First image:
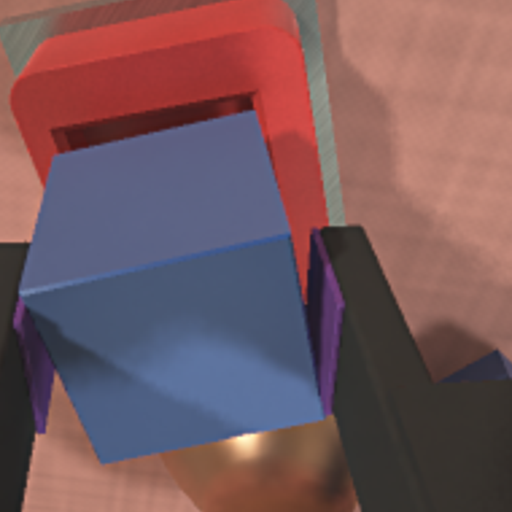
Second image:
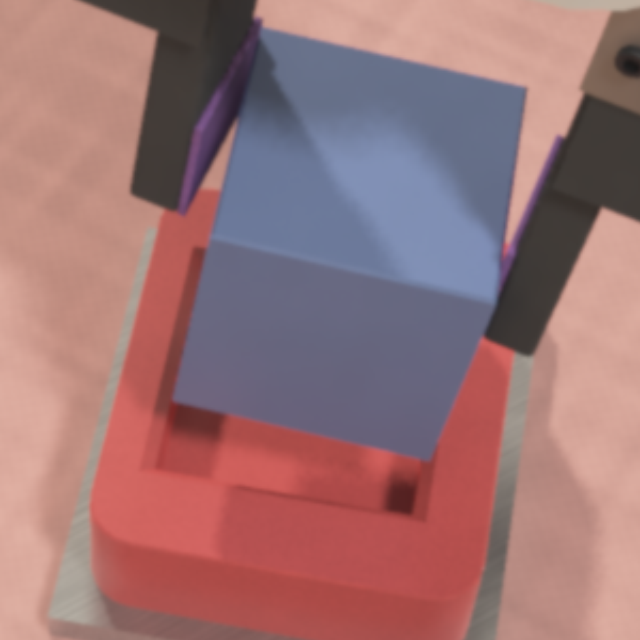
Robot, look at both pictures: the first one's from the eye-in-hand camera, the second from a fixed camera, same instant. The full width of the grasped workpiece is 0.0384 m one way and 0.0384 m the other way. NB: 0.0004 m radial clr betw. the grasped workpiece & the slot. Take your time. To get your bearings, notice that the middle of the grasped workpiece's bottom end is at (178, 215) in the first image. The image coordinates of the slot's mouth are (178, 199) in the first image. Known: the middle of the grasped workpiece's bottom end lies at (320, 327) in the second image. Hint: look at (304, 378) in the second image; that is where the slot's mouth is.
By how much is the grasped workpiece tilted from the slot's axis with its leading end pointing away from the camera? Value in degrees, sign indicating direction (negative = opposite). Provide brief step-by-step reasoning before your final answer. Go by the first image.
If it were straight, the grasped workpiece would be seen about 35° from end-on
It's seen about 33° from end-on
Its back end leans 35 - 33 = 2° nearer to the camera, so its leading end points further from the camera
Answer: 2
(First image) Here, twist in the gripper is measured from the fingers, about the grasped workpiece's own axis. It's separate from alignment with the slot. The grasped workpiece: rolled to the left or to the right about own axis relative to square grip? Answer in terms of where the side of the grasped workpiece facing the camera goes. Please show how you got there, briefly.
Across its leading end, its midline runs from (87, 235) to (269, 195)
Square in the fingers, that would run from (83, 220) to (270, 211)
So it's rolled about 11° to the left
Answer: Left
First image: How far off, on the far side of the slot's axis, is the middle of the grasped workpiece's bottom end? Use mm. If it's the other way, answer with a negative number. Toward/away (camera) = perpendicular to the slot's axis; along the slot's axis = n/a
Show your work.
The first image: leading end at (178, 215), slot at (178, 199)
The second image: leading end at (320, 327), slot at (304, 378)
Let g be the gap along the axis, d the offset away from the first image's camera, and s the offset to the right in the first image
s ≈ 0.4 mm
In the first image it looks 3.2 mm out along the axis: 0.55 g + 0.84 d = 3.2
In the second image it looks 7.8 mm out along the axis: 0.56 g - 0.76 d - 0.33 s = 7.8
Solving: g = 10.2 mm, d = -2.9 mm
Answer: -2.9
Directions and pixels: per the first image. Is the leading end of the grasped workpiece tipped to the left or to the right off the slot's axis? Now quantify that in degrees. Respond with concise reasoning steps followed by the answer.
Leading end at (178, 215)
30 mm back along its center line: (183, 314)
If it were straight, that would be at (164, 318)
The difference has a component of 17.7 px to the right
At about 6.09 px/mm, that's 17.7 / 6.09 = 2.9 mm
Its back end leans asin(2.9 / 30) = 6° that way, so its leading end points to the left
Answer: Left, 6°
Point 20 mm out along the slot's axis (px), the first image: (170, 256)
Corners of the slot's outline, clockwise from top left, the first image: (61, 135), (251, 101), (283, 257), (117, 282)
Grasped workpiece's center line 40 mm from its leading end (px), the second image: (372, 163)
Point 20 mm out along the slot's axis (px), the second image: (313, 302)
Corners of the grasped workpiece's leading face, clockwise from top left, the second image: (222, 204), (458, 259), (426, 459), (175, 400)
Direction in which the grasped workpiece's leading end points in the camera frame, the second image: [-0.09, 0.54, 0.84]
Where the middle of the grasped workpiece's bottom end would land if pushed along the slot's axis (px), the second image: (316, 366)
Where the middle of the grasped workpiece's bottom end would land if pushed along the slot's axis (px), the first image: (181, 188)
